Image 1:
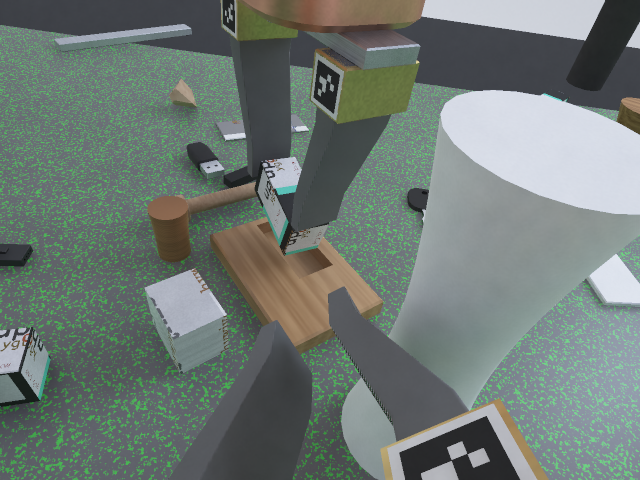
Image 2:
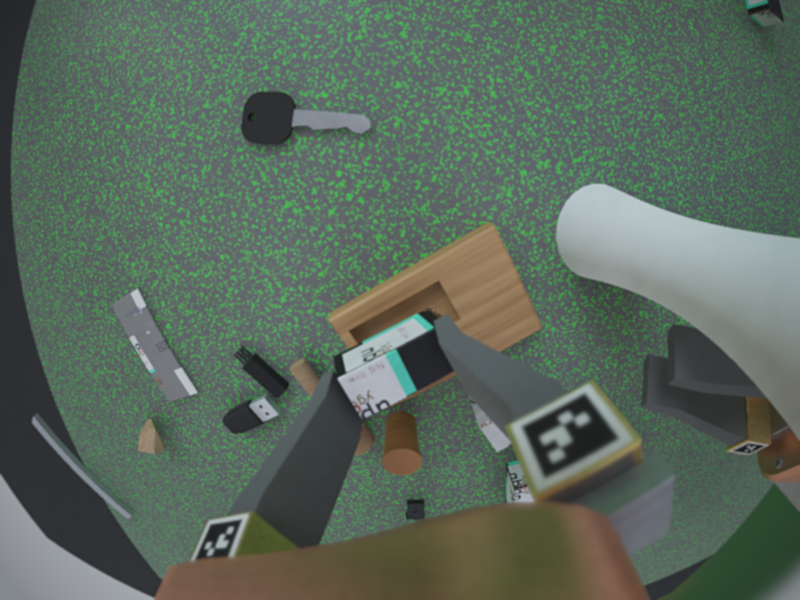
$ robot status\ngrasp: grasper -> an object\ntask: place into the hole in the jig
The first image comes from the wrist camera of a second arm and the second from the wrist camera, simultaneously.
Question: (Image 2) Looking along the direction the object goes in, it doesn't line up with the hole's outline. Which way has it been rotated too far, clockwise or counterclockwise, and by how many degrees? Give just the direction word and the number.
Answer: clockwise 6.9

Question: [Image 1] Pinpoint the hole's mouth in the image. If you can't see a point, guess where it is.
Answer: (293, 244)

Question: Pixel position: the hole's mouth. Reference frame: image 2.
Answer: (404, 325)

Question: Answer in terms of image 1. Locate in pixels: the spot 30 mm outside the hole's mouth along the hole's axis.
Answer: (298, 199)

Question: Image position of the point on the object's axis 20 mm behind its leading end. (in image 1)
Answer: (293, 193)

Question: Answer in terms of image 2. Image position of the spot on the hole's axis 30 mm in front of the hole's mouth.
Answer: (406, 360)

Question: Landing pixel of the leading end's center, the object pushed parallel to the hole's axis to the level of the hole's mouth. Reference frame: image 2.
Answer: (391, 336)

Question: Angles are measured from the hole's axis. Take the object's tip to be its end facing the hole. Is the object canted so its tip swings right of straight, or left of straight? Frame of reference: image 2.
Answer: Left

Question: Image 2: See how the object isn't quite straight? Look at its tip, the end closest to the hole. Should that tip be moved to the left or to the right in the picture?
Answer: Right

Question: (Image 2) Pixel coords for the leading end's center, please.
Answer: (391, 351)

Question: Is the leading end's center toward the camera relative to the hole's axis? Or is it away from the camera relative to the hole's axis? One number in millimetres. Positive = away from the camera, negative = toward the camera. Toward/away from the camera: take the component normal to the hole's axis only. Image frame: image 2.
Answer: 5.3

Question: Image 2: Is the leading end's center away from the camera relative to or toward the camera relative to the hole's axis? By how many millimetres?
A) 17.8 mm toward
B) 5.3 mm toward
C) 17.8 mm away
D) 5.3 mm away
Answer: D

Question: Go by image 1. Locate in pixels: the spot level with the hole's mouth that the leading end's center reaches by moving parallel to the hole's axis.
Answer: (283, 236)

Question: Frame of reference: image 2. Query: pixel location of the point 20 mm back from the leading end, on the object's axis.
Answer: (403, 370)

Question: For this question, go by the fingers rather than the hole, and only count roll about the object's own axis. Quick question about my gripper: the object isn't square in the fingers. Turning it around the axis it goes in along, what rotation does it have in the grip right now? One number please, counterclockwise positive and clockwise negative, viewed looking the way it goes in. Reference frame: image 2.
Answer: -4.7°

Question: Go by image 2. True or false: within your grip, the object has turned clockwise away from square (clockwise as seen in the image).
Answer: True

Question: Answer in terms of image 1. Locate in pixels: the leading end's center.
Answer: (284, 218)

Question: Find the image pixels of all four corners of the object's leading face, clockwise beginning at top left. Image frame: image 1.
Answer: (255, 190), (285, 185), (315, 247), (284, 255)

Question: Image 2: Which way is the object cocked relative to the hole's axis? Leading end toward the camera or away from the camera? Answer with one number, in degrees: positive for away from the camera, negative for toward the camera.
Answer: 8.4

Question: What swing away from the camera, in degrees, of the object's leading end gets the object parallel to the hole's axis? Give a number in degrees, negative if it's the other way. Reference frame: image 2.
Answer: -8.4

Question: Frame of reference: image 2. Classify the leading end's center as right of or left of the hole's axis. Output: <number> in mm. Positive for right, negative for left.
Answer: -5.6

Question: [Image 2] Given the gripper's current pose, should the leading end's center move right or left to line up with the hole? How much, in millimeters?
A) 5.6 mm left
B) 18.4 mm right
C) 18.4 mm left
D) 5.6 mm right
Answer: D

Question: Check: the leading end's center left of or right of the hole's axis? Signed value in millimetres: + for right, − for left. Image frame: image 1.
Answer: -5.8

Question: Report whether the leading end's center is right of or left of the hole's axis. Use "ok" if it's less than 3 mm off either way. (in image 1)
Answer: Left
